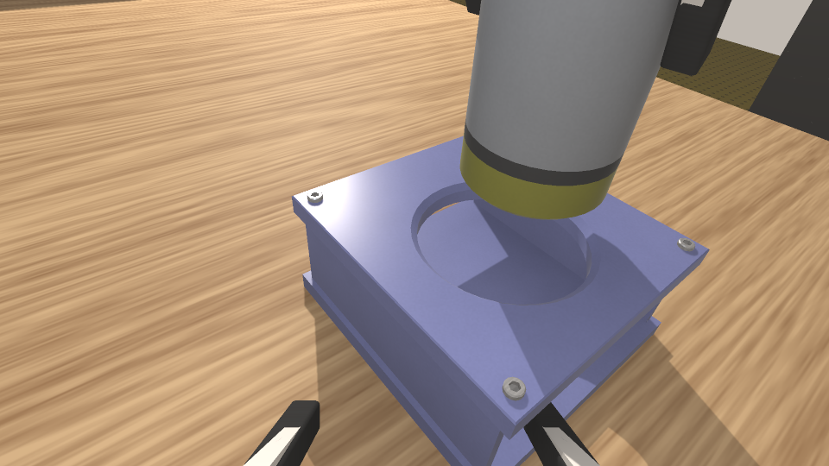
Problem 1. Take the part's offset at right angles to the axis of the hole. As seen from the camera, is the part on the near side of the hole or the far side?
far

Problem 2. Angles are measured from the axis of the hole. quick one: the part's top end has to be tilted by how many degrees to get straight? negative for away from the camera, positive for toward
-3°

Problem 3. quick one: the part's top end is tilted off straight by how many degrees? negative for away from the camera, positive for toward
+3°

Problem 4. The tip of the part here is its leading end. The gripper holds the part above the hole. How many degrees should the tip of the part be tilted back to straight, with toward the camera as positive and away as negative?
+3°

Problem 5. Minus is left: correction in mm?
-3.3 mm
